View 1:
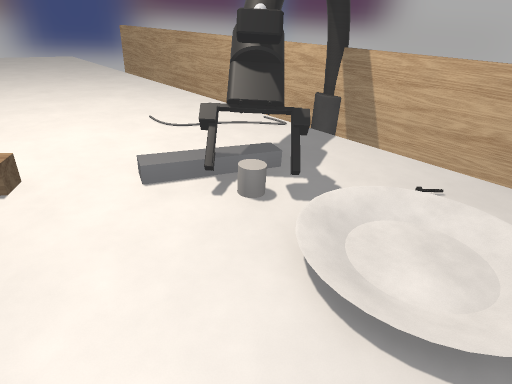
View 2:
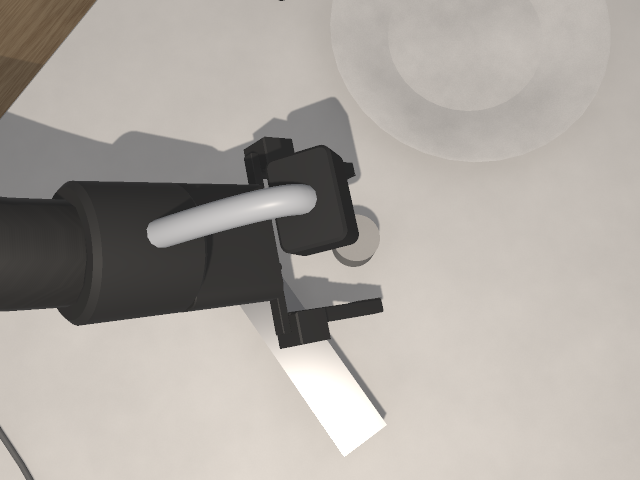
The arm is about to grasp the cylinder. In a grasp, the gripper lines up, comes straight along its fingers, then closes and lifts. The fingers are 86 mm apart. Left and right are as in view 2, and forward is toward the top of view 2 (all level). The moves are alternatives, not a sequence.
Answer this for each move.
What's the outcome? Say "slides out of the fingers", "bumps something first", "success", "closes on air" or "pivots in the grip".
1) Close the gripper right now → success
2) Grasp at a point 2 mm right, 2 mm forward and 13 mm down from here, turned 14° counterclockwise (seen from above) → success
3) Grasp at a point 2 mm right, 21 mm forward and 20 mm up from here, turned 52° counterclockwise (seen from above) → closes on air
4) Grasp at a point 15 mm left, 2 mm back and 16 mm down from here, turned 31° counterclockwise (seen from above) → success
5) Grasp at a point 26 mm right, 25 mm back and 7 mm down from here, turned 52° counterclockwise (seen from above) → bumps something first
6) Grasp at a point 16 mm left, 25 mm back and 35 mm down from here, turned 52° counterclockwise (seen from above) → bumps something first
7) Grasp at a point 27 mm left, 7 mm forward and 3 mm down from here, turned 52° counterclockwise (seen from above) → success
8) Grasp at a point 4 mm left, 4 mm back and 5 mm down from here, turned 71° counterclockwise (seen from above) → success
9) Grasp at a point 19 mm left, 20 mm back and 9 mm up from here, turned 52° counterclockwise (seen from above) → closes on air
